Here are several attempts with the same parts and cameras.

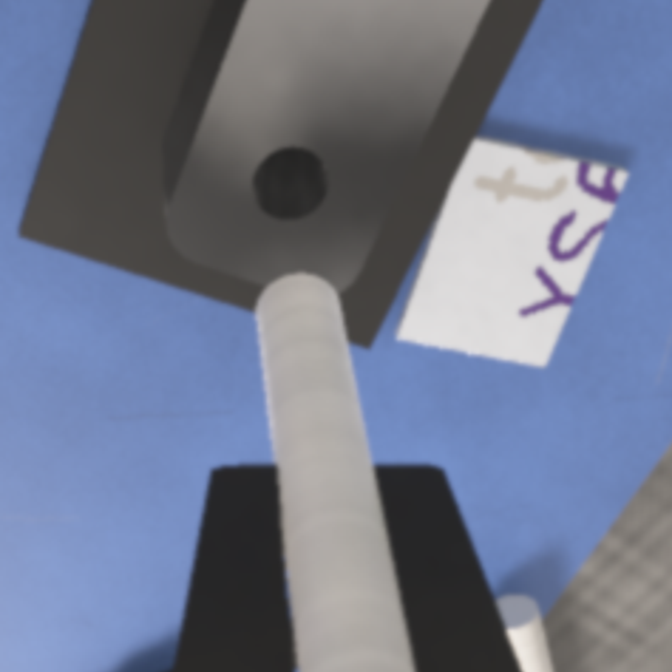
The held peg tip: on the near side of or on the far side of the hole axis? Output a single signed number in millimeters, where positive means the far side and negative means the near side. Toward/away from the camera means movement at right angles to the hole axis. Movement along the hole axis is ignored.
4.0

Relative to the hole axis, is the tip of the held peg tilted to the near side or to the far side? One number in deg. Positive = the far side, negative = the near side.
-5

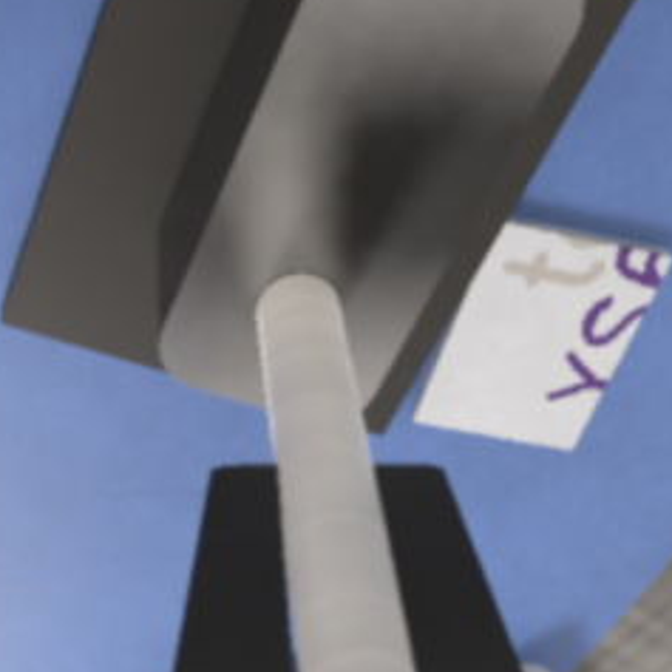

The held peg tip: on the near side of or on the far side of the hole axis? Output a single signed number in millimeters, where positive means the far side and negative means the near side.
0.0

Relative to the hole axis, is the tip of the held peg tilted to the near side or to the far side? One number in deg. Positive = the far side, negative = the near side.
0

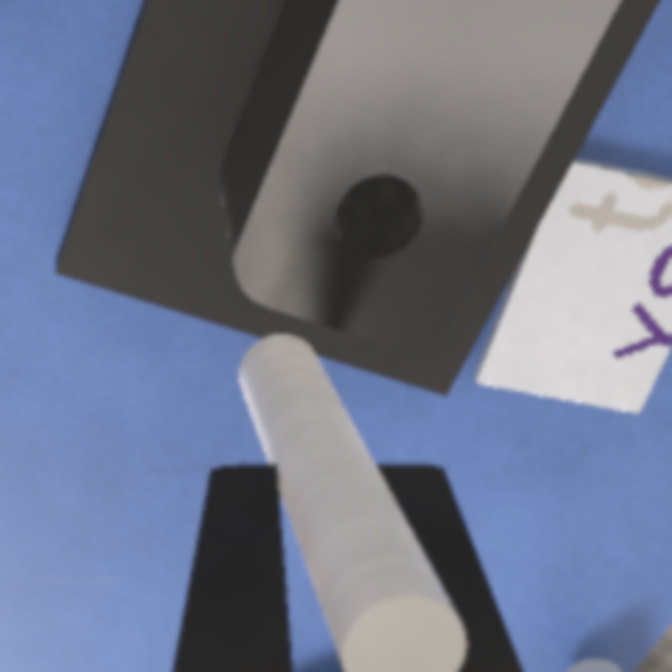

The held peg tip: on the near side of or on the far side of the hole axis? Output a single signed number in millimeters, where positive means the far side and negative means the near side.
13.7

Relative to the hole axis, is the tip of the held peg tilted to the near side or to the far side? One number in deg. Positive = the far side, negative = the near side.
9

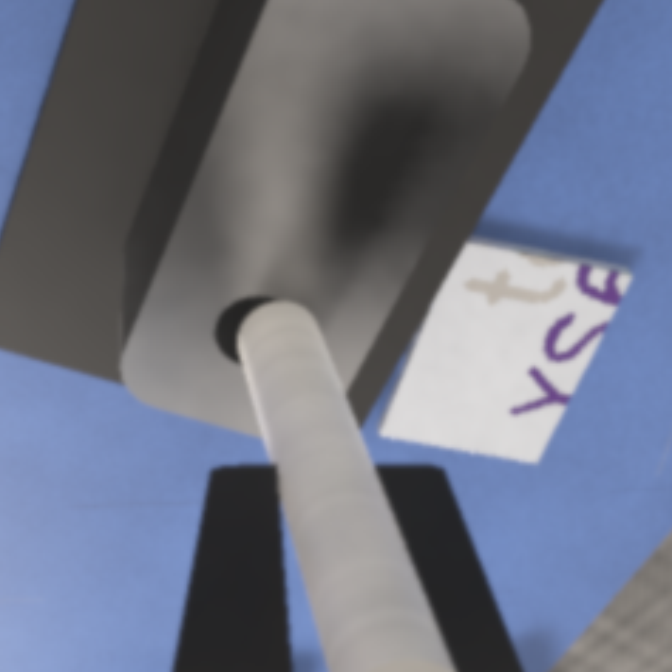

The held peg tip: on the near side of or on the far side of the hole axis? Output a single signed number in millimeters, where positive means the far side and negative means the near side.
0.7

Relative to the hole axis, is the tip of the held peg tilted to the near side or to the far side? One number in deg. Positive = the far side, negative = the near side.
7

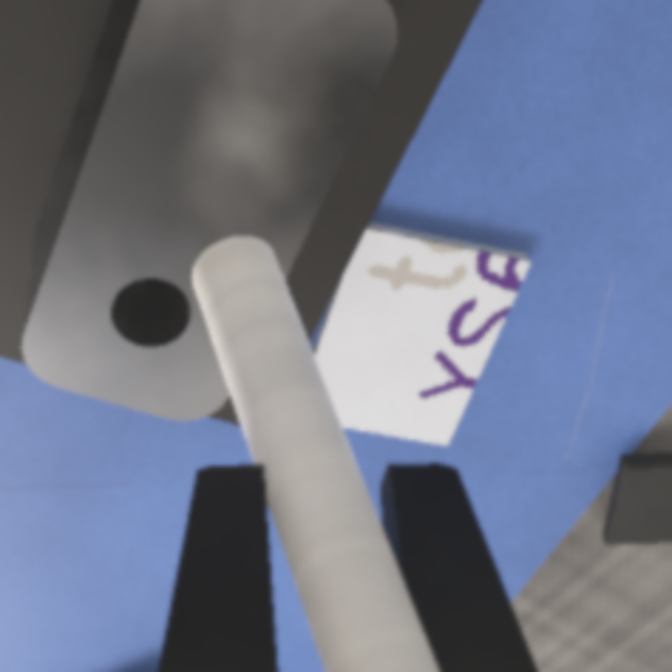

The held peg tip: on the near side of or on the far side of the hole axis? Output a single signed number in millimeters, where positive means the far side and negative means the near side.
-10.2

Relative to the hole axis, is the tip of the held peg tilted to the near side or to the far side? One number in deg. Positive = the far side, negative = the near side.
-13

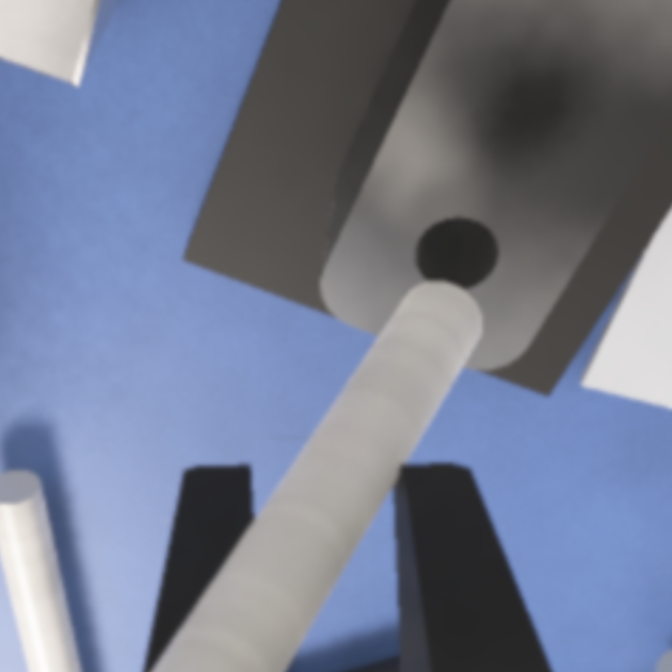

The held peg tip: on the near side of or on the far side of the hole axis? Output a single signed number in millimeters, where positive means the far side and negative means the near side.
0.8
